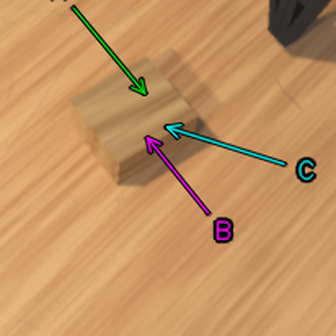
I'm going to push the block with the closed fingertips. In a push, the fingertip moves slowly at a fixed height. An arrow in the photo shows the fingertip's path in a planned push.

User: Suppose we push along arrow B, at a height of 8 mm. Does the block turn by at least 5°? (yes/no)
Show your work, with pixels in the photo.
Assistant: The push goes from (208, 213) to (147, 137).
In the photo, it goes mostly up.
The center of mass is at (132, 119).
The push's line passes through the center of mass.
Pushing up, through the center of mass, slides it with almost no turn.
Answer: no
